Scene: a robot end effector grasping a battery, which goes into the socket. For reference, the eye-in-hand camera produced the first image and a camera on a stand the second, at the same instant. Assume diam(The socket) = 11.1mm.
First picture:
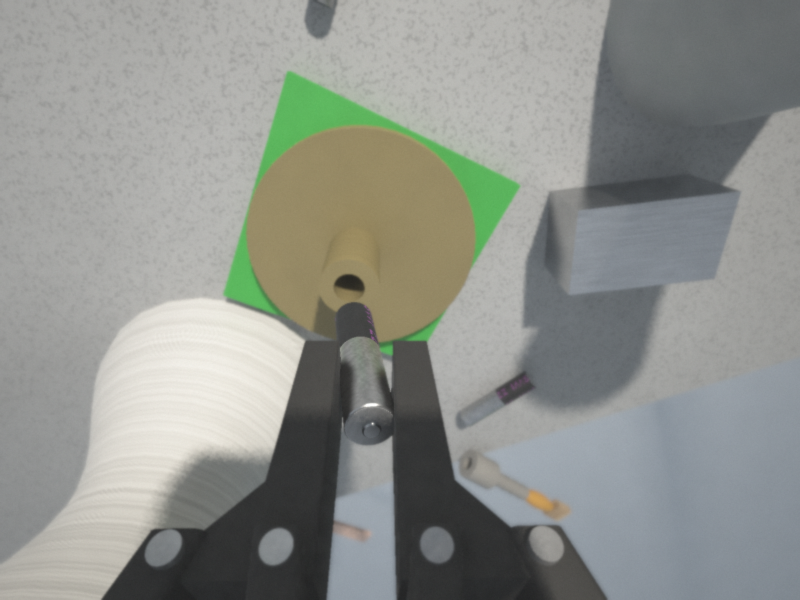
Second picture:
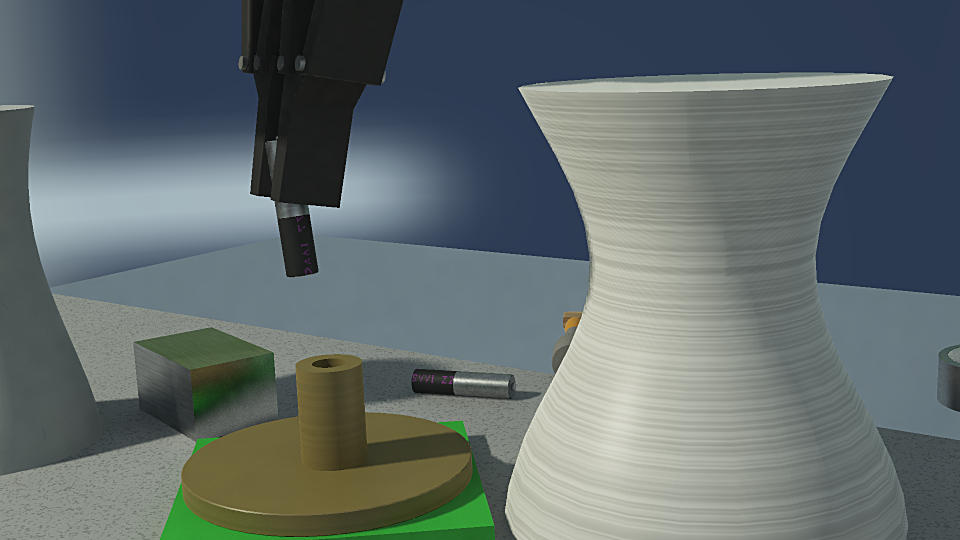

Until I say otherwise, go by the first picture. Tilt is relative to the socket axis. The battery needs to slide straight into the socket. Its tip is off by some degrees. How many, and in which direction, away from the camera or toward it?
4 degrees, away from the camera.
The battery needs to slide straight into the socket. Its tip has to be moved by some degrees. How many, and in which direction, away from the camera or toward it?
4 degrees, toward the camera.
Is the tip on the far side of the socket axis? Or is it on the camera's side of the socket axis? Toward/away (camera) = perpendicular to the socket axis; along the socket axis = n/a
Camera's side
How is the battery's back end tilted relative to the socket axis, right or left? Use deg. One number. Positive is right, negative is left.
7
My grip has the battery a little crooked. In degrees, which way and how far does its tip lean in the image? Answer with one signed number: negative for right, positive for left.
7°
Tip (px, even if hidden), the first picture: (353, 317)
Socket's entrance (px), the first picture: (349, 288)
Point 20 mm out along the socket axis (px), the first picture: (345, 317)
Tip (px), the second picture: (302, 274)
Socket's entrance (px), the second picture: (328, 363)
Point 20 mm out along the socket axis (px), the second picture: (325, 303)
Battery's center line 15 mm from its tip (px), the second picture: (295, 229)
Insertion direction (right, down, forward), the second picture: [0.04, 0.98, 0.20]
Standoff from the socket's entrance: 29.8 mm
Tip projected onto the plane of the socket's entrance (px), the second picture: (308, 363)
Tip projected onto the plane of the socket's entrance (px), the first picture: (358, 273)
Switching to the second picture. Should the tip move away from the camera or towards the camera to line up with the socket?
Towards
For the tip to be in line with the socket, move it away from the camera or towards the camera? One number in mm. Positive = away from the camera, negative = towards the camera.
-1.1
